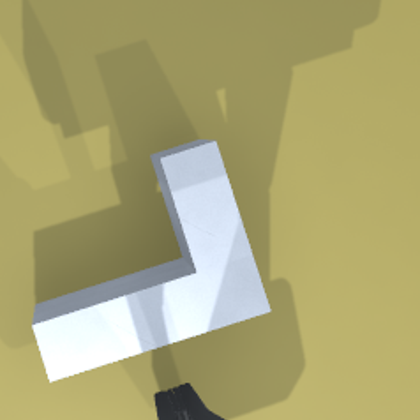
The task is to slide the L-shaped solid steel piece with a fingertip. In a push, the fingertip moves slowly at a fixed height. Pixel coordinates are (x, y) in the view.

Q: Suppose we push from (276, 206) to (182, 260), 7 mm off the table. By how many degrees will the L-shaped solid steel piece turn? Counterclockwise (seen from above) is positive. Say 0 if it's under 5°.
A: 0
